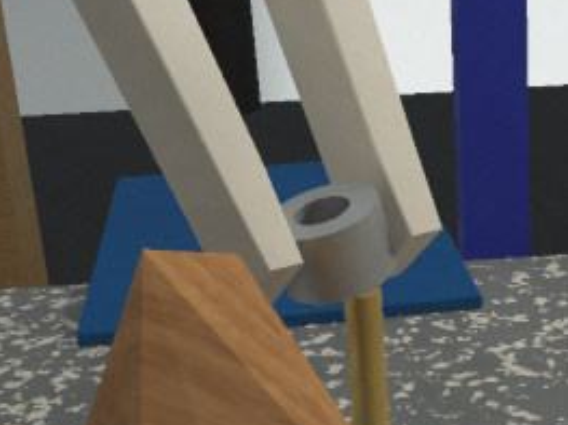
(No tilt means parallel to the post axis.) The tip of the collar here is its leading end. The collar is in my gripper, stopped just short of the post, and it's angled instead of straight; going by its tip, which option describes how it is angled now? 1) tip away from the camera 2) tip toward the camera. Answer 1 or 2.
1
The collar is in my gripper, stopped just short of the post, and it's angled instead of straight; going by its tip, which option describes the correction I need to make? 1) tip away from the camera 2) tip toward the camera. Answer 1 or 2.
2
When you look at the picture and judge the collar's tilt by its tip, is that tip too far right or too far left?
The tip is too far right.
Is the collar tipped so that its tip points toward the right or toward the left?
Its tip points toward the right.
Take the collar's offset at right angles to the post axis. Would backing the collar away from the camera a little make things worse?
No
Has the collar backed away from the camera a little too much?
No
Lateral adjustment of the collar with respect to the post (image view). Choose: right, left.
Right
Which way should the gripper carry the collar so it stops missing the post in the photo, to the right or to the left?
It should carry it to the right.
